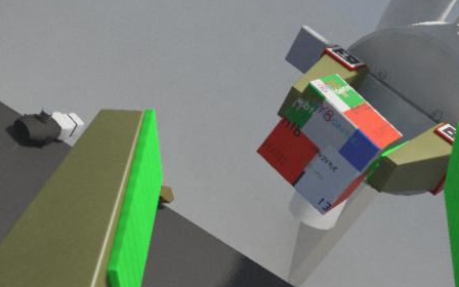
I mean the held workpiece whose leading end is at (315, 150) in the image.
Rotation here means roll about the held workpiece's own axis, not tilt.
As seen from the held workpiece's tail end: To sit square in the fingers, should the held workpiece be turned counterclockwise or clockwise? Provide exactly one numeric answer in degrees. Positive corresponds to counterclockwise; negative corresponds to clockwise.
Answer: -8.1
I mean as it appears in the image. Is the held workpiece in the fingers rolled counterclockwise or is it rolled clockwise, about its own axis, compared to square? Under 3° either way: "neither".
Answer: Clockwise
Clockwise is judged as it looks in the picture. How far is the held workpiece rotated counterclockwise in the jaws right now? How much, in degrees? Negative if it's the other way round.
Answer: -8.1
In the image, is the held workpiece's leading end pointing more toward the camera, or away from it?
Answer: Toward
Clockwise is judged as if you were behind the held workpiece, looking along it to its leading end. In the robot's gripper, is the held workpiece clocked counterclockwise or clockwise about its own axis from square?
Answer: Counterclockwise
